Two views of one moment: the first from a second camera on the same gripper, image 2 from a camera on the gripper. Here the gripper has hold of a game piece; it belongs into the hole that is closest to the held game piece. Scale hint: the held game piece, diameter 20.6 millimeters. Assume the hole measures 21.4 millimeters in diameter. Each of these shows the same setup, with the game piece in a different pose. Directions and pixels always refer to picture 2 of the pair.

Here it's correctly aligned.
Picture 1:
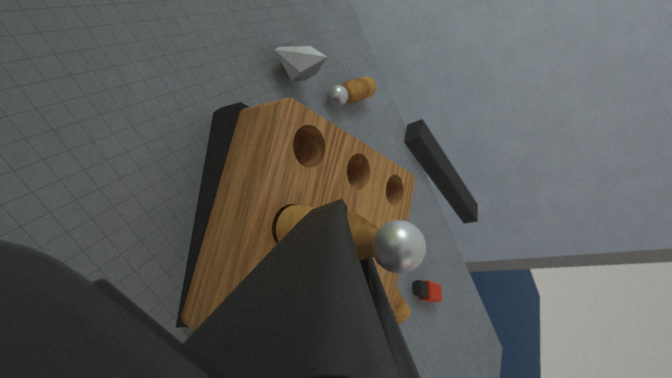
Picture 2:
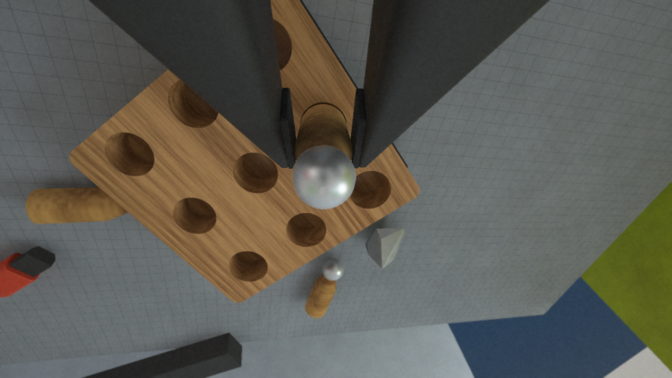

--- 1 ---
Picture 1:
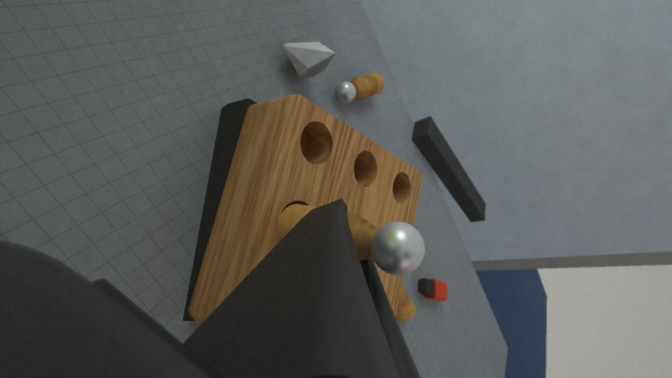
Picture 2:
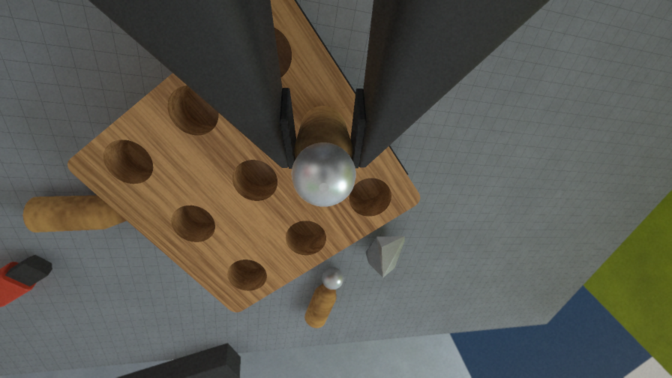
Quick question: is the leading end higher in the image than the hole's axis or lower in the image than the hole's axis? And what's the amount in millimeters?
higher, 2.1 mm

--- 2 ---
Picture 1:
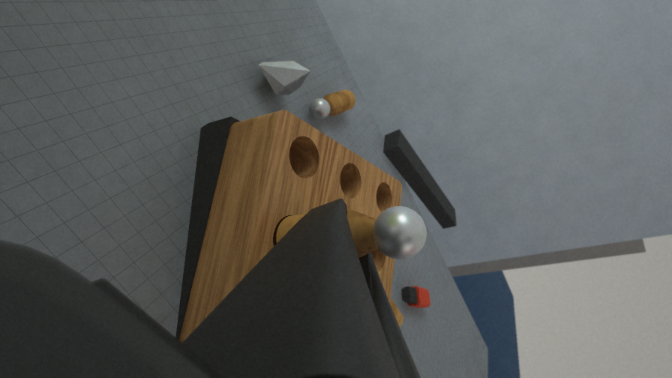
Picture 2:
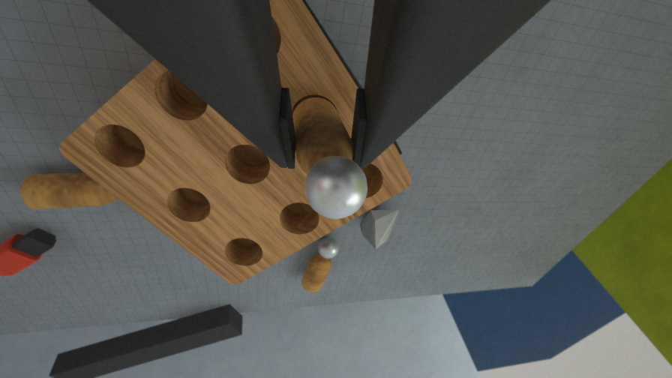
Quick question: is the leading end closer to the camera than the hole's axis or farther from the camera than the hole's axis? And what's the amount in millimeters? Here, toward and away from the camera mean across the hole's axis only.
0.0 mm
